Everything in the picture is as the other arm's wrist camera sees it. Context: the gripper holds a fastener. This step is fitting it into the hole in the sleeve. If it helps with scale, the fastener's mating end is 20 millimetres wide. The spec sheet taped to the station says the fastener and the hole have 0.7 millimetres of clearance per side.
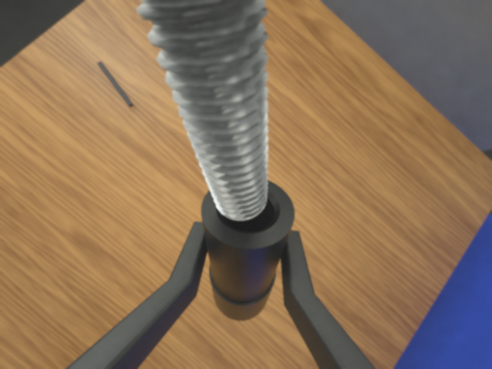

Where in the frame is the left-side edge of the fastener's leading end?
(218, 198)
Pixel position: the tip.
(241, 198)
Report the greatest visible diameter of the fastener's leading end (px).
47
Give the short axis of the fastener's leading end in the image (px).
40
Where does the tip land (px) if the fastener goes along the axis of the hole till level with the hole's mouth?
(241, 205)
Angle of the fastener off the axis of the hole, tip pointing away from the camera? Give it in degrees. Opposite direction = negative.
11
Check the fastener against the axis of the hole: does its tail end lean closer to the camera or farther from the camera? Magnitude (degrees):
11° closer
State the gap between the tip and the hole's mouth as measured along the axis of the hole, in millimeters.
4
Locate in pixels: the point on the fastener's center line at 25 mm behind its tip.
(232, 151)
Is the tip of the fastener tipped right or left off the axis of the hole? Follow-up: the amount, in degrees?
7° right
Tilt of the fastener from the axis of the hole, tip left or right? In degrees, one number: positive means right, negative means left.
7
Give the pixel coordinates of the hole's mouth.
(248, 205)
